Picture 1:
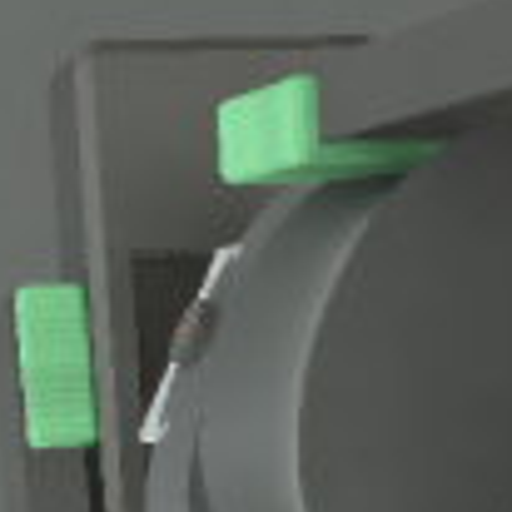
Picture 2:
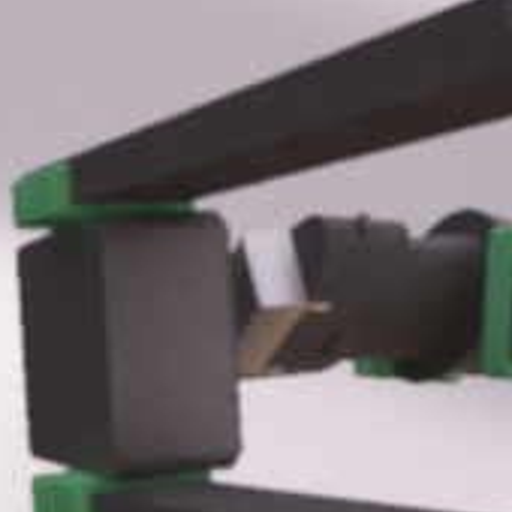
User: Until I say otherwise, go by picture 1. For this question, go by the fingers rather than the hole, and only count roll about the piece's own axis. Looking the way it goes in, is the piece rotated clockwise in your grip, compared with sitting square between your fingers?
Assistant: Yes
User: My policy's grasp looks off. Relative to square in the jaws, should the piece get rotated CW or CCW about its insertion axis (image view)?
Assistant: CCW
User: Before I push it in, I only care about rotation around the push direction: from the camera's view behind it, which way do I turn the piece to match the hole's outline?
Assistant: Counterclockwise
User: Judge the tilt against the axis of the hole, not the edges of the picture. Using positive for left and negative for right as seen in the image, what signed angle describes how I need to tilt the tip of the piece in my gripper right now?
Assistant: -2°
